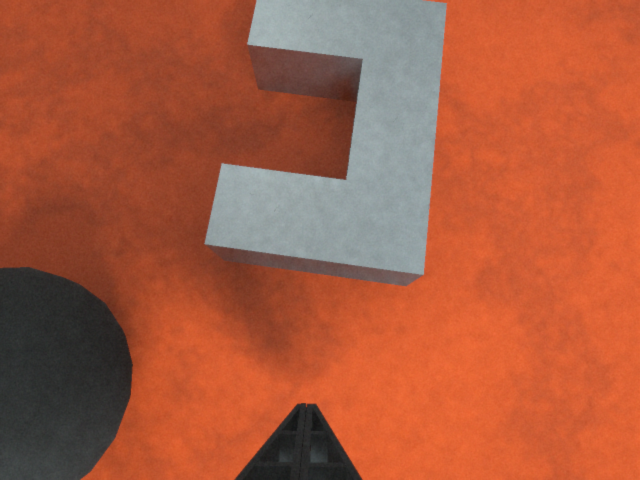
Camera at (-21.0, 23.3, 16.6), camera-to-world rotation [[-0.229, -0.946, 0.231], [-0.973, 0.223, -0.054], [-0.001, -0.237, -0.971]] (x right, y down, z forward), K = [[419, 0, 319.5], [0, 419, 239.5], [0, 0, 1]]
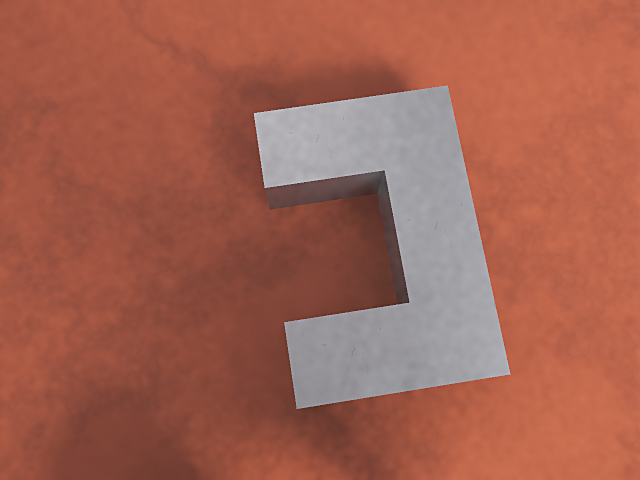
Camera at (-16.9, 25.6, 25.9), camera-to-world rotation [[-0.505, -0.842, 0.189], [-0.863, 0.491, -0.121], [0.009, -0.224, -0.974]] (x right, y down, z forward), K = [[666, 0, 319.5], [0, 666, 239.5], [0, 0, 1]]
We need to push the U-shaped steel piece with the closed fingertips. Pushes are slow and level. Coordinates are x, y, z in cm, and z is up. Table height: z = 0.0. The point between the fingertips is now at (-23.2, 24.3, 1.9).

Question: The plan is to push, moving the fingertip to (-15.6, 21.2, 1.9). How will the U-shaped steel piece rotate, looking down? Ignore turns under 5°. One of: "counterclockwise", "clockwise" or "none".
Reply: none

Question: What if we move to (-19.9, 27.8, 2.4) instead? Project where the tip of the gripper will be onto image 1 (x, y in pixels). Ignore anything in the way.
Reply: (180, 338)

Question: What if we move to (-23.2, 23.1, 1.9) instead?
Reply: (343, 406)

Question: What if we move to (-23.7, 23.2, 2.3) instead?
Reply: (344, 427)
